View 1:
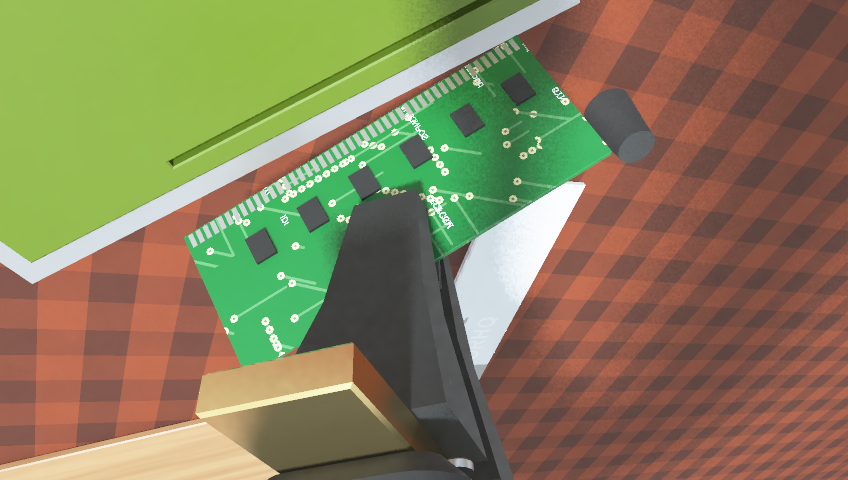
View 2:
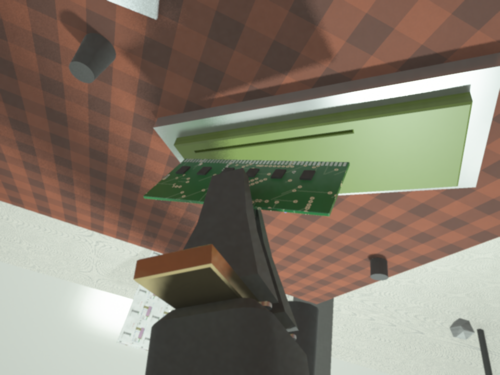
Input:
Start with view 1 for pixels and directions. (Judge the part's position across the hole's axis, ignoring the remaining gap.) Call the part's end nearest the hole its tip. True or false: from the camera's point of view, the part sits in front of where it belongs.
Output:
False
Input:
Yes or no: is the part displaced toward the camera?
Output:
No
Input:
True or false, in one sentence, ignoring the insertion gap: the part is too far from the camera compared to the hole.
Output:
True, it is too far from the camera.
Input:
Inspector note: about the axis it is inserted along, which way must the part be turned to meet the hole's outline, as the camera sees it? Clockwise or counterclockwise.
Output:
counterclockwise
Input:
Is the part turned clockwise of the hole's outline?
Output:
Yes.
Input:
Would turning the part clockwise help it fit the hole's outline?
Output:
No.
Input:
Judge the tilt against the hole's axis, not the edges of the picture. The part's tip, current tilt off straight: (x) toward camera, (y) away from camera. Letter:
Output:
x
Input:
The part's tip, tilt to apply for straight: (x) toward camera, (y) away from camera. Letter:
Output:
y
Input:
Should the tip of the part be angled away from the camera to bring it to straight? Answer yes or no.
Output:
yes
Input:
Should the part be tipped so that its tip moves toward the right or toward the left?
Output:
Its tip should move toward the right.
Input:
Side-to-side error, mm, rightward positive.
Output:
0.9 mm
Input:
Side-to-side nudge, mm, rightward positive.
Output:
-0.9 mm
